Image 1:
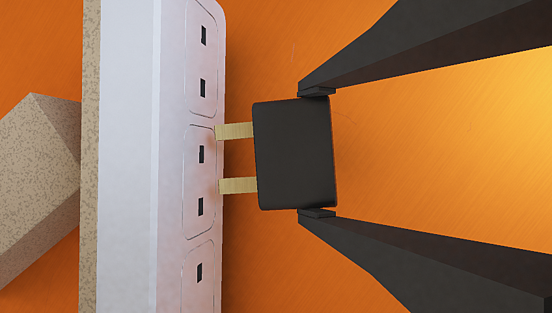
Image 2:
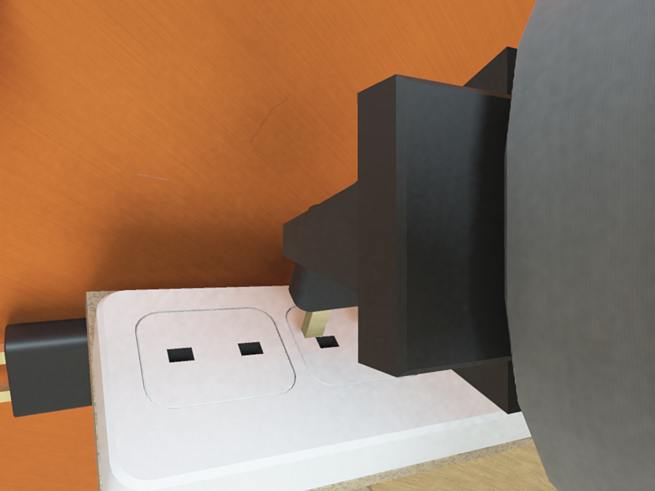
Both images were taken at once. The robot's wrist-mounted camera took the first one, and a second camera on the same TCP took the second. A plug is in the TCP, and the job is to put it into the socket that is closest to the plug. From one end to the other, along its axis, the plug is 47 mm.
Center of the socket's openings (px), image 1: [201, 180]
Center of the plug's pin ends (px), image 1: [217, 159]
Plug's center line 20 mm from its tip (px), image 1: [264, 156]
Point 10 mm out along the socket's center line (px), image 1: [223, 181]
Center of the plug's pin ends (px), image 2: [341, 329]
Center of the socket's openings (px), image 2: [354, 339]
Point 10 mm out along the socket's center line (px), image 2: [364, 319]
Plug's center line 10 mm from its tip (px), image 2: [348, 308]
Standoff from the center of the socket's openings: 8 mm
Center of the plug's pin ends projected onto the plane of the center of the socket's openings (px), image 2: [334, 344]
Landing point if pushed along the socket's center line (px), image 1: [200, 159]
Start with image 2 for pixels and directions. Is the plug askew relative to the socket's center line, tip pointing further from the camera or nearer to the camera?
Further
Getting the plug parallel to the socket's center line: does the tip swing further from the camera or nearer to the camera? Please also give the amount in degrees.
3 deg nearer
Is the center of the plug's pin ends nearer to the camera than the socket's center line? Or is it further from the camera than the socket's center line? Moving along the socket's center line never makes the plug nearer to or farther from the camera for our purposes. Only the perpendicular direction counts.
Nearer
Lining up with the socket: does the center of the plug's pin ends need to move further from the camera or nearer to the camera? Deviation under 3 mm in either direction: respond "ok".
Further
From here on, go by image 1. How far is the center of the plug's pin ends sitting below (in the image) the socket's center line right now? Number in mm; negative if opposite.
-9
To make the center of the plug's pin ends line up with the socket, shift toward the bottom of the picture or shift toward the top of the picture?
Down
